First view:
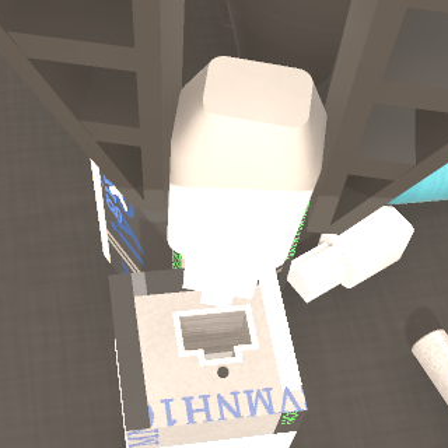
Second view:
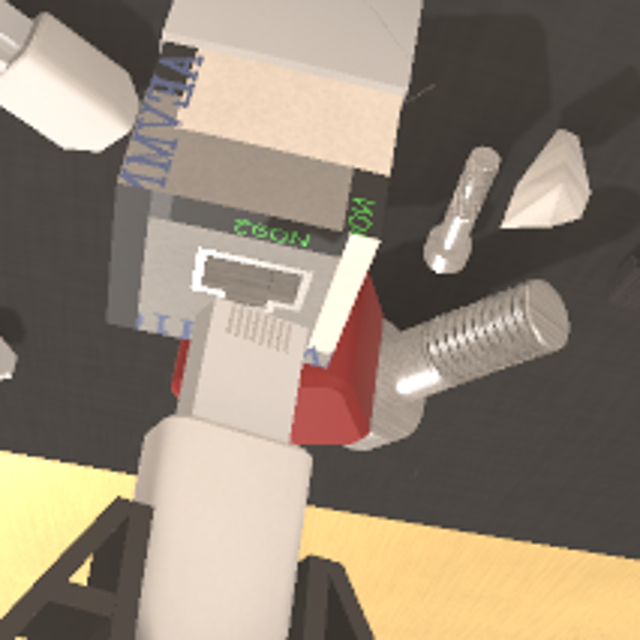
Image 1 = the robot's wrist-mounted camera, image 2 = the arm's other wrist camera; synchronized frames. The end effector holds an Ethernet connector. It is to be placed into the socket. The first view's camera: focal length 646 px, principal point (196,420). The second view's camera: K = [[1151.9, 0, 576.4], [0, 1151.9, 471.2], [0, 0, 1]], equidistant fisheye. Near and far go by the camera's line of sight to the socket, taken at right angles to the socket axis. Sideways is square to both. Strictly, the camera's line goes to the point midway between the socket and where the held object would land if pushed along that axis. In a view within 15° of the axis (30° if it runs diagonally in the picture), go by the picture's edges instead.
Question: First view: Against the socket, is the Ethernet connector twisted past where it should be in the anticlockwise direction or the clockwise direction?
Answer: clockwise
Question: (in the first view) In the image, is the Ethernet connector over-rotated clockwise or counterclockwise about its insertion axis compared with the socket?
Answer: clockwise
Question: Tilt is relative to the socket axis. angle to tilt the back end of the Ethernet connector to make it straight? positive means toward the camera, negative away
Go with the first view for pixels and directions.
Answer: -7°
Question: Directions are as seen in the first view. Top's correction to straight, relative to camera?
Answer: 7° away from the camera.
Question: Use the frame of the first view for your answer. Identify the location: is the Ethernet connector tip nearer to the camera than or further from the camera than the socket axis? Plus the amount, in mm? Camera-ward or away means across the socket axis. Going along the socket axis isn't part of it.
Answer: further, 5.2 mm
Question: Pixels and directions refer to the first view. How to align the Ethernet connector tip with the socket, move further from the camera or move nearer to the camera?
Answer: nearer
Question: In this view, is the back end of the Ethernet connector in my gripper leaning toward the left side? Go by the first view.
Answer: No
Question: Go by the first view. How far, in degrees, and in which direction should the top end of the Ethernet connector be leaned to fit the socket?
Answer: 2° to the left
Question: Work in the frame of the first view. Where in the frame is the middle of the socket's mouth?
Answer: (215,330)
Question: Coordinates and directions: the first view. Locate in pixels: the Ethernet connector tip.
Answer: (219,276)
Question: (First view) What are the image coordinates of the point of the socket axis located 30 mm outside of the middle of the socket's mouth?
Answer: (231,215)
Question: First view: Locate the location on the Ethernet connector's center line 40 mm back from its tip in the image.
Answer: (256,100)
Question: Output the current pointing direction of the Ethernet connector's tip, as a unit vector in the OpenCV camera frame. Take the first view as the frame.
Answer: [-0.06, 0.26, 0.96]
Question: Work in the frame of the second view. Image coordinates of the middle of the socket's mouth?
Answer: (250,280)
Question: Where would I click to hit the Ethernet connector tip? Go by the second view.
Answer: (252,319)
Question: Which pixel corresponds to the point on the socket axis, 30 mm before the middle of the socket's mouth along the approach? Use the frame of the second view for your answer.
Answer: (209,505)
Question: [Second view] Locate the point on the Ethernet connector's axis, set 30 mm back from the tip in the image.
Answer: (207,575)
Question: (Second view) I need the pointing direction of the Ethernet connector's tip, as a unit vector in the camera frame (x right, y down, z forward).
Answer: [0.07, -0.95, 0.32]
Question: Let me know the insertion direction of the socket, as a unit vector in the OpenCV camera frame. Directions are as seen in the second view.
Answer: [0.02, -0.90, 0.43]
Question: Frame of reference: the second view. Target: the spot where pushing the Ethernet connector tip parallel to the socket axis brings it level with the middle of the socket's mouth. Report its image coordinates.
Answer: (264,258)
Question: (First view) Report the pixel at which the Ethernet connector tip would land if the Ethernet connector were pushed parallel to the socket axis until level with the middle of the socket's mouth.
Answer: (215,305)
